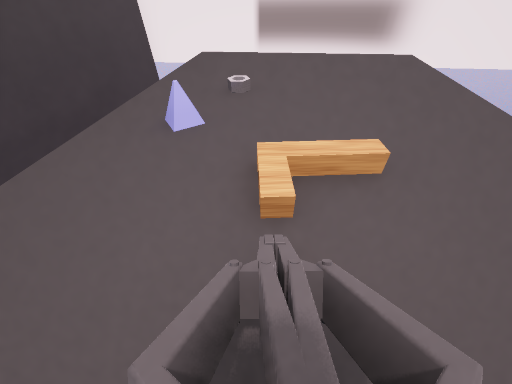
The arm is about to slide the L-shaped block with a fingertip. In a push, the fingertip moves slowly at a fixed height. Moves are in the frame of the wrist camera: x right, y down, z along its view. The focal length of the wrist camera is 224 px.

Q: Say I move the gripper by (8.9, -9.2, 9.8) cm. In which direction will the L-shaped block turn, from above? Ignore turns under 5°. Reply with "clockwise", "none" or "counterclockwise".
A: counterclockwise

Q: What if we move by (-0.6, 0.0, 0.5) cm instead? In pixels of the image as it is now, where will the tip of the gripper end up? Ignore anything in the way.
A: (264, 250)

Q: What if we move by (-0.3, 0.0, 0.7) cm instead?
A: (268, 250)

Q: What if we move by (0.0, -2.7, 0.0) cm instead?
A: (273, 213)

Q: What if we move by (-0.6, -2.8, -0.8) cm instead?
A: (265, 213)
